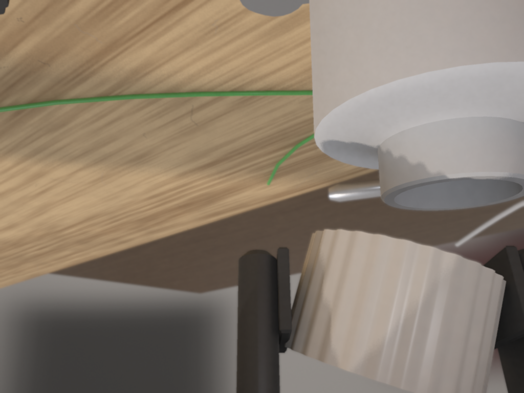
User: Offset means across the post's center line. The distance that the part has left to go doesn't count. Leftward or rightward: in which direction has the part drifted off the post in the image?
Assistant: Leftward
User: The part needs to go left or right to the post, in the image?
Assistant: Right
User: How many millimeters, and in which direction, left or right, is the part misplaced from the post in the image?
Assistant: 11.9 mm, left
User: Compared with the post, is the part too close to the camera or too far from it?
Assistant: Too close
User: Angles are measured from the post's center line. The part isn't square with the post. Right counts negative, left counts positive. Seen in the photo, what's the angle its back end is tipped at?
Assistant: 16°
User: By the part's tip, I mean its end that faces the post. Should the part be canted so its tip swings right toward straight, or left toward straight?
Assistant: Left
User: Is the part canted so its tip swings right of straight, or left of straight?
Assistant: Right
